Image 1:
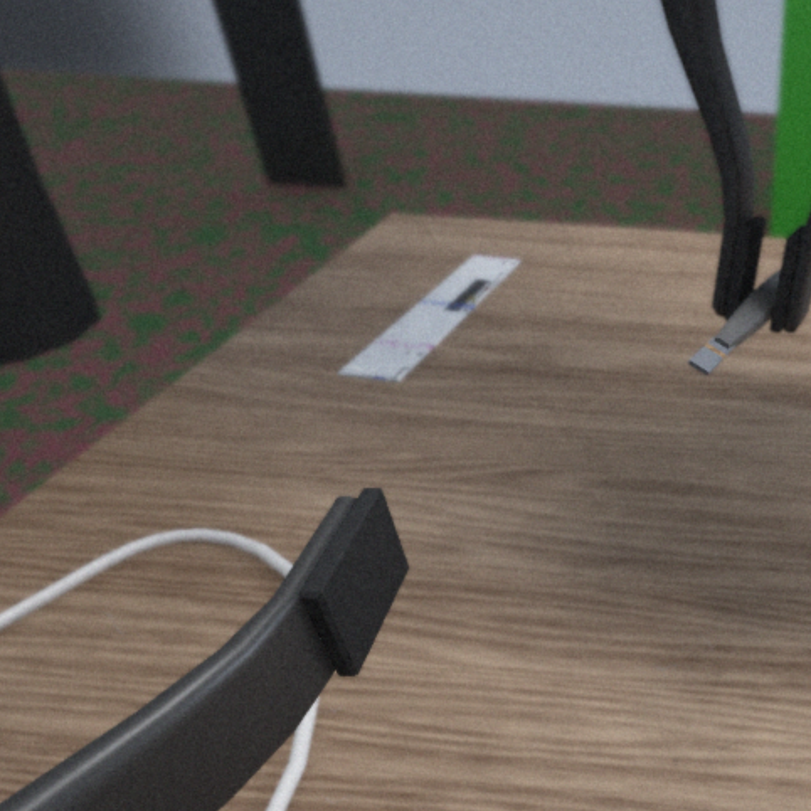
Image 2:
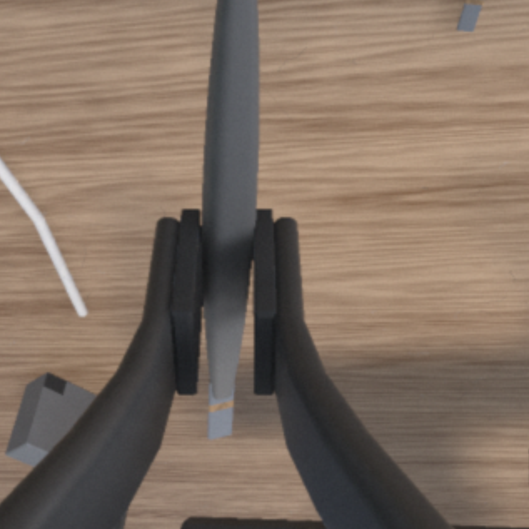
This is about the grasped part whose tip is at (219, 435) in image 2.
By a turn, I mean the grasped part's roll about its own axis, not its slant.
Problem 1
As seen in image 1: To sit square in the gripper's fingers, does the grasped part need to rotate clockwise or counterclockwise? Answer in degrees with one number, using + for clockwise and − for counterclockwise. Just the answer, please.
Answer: -18
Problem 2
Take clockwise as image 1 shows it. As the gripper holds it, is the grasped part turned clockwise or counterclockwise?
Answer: Clockwise
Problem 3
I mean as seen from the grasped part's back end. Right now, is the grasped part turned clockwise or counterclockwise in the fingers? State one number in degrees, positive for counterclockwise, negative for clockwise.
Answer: 18
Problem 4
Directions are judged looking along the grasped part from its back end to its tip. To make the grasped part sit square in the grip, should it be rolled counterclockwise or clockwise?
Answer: Clockwise
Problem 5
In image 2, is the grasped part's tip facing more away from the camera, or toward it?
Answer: Away
